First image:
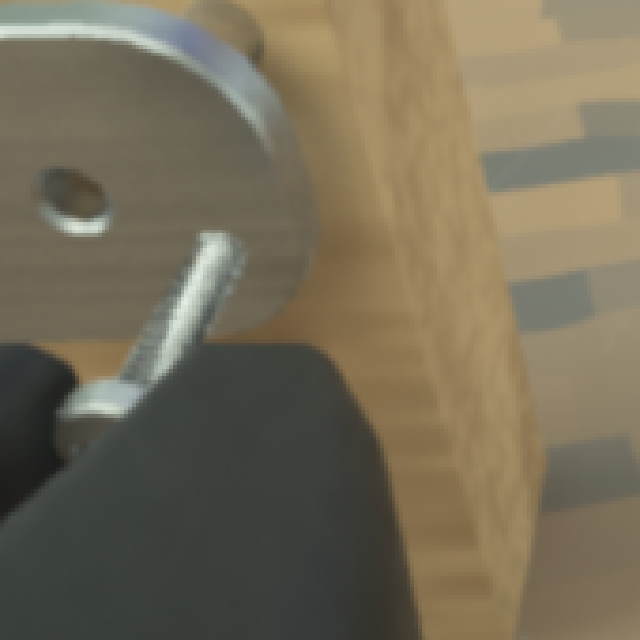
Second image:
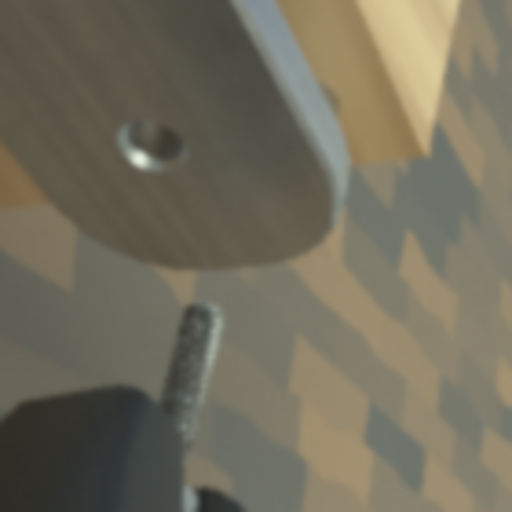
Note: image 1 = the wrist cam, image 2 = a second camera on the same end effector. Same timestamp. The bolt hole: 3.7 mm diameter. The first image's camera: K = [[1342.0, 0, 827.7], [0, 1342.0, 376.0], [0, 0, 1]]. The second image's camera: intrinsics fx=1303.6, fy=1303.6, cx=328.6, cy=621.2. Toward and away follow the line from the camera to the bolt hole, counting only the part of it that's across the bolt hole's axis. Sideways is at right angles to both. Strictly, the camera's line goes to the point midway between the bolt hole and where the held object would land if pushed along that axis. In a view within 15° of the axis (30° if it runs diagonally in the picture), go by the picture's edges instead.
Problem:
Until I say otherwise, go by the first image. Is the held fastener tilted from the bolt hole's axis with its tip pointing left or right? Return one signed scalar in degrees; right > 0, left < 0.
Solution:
0.0
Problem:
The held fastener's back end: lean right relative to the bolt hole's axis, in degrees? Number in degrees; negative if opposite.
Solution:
0.0
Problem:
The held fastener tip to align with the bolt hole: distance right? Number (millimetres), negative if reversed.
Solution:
-8.1
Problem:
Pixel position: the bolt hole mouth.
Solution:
(72, 201)
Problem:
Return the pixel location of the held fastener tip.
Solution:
(220, 252)
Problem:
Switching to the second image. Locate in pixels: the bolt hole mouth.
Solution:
(153, 147)
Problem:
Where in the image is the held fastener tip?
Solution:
(204, 313)
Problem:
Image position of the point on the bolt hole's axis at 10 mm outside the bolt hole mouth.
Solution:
(115, 271)
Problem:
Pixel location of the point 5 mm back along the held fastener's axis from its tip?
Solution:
(188, 373)
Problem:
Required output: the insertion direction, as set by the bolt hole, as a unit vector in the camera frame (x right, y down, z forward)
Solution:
[0.19, -0.92, 0.35]
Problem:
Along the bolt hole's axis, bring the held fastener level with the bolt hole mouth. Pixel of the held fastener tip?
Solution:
(221, 250)
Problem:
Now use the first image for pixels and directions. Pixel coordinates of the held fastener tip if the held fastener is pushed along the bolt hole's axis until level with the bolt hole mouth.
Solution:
(250, 199)
